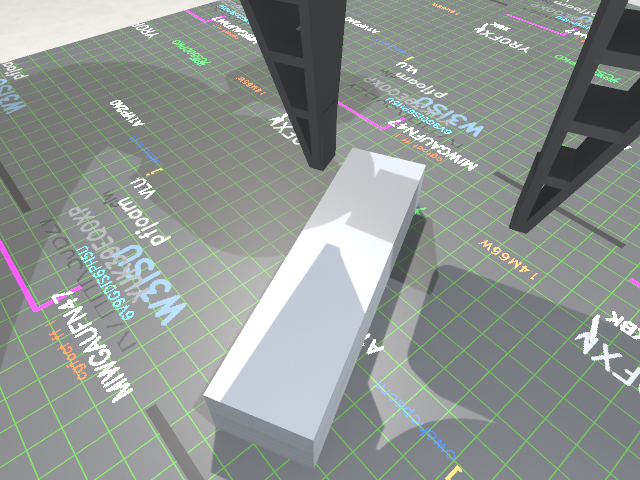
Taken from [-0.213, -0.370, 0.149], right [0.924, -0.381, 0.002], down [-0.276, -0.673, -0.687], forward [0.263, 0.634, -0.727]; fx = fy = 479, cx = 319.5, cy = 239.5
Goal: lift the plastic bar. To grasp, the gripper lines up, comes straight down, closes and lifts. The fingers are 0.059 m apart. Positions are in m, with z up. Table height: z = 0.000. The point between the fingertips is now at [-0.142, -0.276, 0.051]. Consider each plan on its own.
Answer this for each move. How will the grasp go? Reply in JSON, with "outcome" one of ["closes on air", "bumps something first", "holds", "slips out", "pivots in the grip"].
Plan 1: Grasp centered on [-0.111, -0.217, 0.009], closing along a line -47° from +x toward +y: {"outcome": "closes on air"}
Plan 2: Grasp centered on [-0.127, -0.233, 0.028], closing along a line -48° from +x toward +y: {"outcome": "closes on air"}
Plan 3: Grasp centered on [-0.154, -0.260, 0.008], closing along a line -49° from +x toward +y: {"outcome": "holds"}
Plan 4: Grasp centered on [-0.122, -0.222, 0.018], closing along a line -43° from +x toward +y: {"outcome": "holds"}
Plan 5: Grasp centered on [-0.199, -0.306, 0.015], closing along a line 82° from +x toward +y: {"outcome": "bumps something first"}
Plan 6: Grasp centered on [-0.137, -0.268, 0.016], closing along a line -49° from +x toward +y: {"outcome": "bumps something first"}
